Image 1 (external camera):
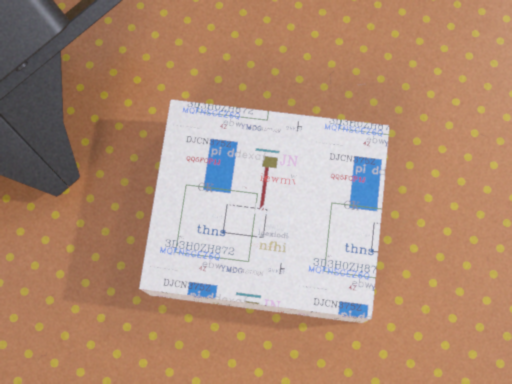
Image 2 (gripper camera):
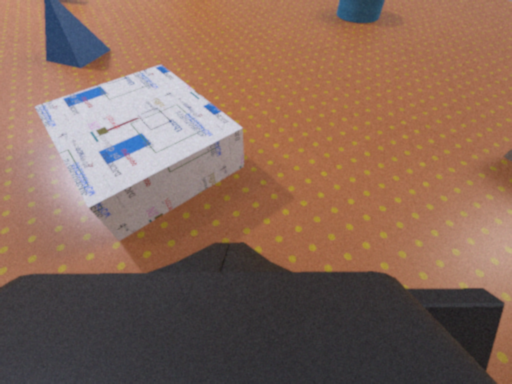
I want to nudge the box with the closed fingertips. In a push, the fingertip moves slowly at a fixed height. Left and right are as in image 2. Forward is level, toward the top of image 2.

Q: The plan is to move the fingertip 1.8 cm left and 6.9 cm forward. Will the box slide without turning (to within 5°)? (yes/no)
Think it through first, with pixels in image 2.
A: The push goes from (229, 248) to (205, 137).
In image 2, it goes mostly up.
The center of mass is at (143, 137). Projected to the push's height, it's at (147, 145).
The push's line passes right of the center of mass.
Pushing up, right of the center of mass, turns it counterclockwise.
Answer: no
